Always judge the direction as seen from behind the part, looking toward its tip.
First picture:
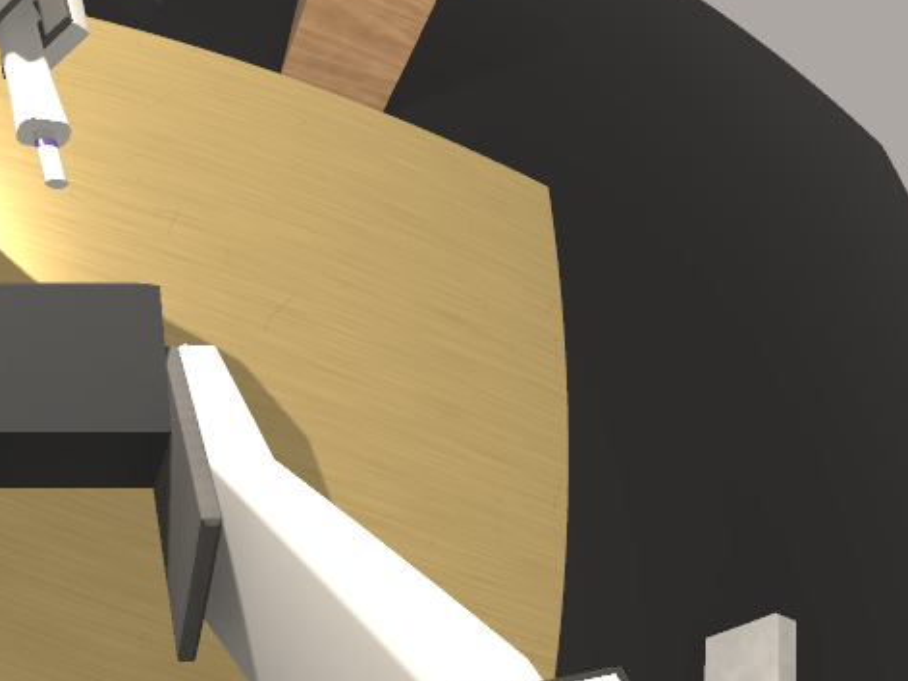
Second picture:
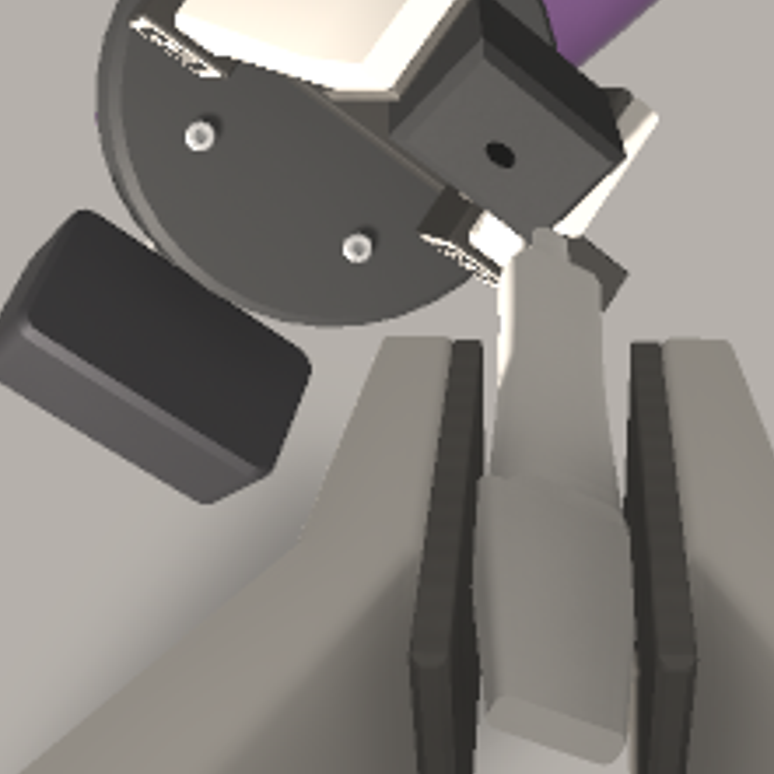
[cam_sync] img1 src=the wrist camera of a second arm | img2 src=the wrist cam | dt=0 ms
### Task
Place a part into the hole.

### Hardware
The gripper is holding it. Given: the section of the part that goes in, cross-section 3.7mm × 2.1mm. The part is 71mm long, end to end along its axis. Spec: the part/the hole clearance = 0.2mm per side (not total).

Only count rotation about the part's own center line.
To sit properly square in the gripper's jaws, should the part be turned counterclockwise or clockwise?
Counterclockwise
